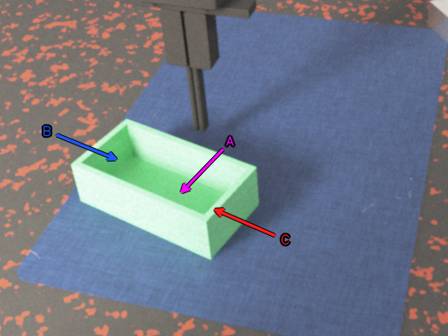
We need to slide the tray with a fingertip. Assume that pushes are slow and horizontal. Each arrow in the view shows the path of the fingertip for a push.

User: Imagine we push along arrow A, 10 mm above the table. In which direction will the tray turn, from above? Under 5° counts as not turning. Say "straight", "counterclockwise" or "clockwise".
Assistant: clockwise
